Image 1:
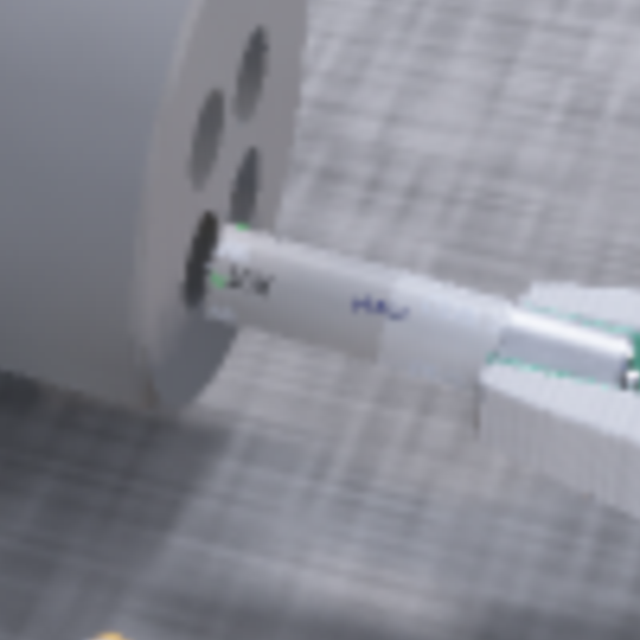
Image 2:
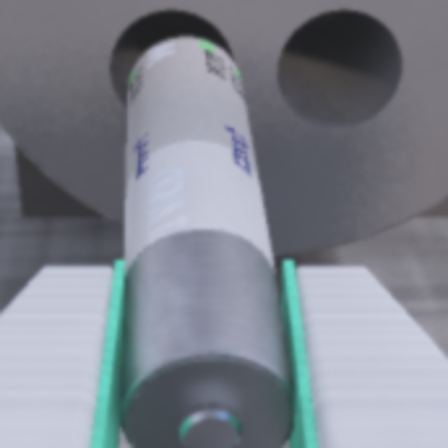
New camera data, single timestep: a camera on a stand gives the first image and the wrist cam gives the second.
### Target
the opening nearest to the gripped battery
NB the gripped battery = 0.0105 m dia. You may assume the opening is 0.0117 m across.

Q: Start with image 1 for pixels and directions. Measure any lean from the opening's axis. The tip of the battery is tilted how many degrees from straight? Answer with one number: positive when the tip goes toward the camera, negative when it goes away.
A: +4.3°

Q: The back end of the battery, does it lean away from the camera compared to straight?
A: Yes

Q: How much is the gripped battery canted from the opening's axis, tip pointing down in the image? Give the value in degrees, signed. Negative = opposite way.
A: -1.5

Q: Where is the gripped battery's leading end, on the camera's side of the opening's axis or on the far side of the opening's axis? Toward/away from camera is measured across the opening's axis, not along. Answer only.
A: Far side

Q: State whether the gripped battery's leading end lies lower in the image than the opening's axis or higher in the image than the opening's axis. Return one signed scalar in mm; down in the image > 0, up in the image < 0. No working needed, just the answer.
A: 0.4
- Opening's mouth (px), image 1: x=200, y=261
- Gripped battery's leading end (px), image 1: x=215, y=269
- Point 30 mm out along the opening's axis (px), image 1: x=473, y=330
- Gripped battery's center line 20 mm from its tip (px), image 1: x=396, y=320
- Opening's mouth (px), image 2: x=172, y=70
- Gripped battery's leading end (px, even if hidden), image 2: x=184, y=89
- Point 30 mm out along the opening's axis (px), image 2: x=161, y=232
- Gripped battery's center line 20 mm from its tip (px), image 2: x=193, y=204
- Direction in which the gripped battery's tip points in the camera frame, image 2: [-0.05, -0.59, 0.80]
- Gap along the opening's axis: 1.4 mm
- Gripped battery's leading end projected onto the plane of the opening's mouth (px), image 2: x=185, y=84
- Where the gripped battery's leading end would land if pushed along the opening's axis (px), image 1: x=203, y=266
